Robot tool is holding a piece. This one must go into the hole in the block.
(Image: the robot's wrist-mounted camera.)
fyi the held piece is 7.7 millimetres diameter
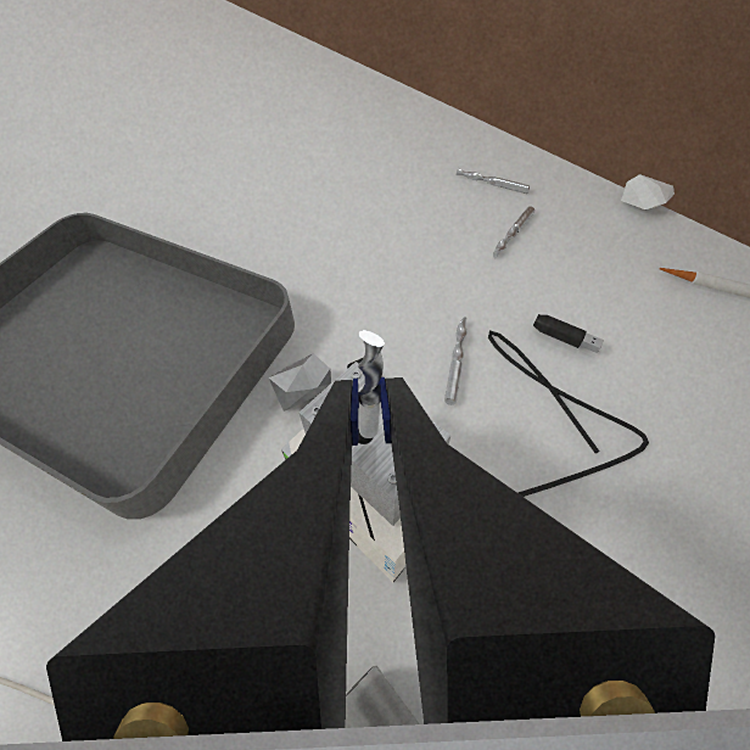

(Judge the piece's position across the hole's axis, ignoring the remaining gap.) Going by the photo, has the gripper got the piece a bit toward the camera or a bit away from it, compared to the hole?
A bit toward the camera, 2.7 mm.
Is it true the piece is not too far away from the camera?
Yes
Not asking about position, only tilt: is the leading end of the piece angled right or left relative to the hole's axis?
left
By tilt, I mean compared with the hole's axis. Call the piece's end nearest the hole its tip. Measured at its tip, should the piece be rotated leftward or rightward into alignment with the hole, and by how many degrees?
Rightward, 2°
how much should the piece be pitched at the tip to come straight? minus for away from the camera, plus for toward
+5°
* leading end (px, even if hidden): (368, 429)
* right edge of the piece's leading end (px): (376, 429)
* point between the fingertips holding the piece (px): (369, 387)
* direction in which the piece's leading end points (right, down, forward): [-0.01, 0.53, 0.85]
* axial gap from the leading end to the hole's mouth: 10.2 mm
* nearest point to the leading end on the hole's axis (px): (362, 423)
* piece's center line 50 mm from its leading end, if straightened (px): (364, 358)
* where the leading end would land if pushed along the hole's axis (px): (369, 440)
